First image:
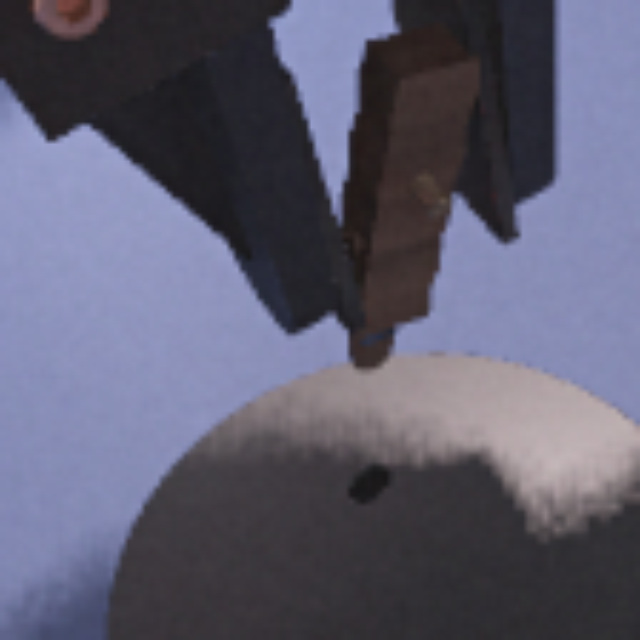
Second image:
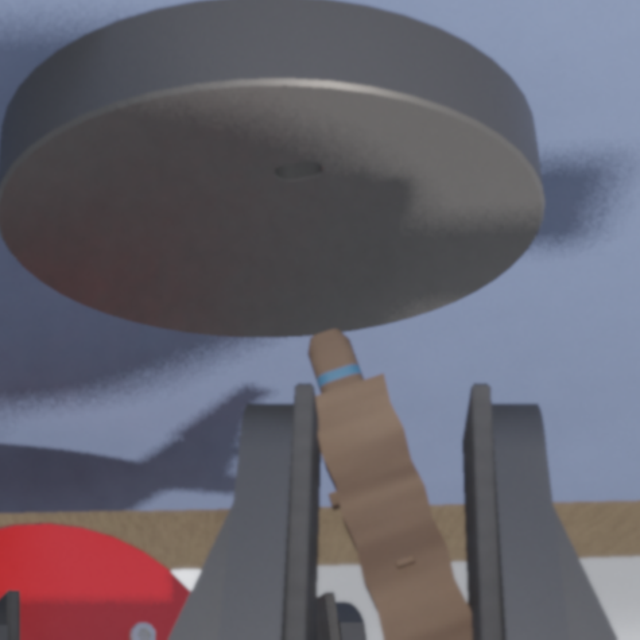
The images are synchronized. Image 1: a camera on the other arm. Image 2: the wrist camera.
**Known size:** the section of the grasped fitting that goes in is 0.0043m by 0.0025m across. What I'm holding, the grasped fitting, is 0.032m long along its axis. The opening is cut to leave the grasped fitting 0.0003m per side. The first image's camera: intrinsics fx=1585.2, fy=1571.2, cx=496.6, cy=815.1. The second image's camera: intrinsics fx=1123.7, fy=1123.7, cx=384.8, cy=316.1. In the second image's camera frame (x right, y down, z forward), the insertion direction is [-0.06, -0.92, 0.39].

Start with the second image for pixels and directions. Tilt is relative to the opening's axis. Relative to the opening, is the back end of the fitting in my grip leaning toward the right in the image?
Yes

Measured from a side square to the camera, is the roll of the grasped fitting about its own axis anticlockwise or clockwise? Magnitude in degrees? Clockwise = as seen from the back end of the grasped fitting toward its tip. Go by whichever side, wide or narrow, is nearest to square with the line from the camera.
Clockwise, 2.9 degrees

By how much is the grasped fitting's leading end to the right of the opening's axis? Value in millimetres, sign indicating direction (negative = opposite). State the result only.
1.9

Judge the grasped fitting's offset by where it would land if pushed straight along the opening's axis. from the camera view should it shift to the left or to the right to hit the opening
to the left

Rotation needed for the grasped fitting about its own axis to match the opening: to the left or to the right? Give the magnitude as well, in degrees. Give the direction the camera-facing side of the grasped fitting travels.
Left, 14.5 degrees

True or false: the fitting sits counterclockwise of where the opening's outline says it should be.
False.
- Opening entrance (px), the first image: [370, 483]
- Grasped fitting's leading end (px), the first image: [367, 362]
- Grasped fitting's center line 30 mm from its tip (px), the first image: [420, 68]
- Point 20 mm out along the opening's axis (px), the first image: [346, 359]
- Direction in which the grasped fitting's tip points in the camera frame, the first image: [-0.20, 0.48, 0.85]
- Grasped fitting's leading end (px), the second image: [324, 335]
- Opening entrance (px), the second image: [298, 171]
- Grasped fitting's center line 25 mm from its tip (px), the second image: [412, 585]
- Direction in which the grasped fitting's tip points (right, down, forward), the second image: [-0.33, -0.87, 0.36]
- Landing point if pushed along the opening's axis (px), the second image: [317, 170]
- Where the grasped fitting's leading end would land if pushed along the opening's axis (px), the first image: [387, 474]

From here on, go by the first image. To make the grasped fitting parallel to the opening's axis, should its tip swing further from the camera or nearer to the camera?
Further
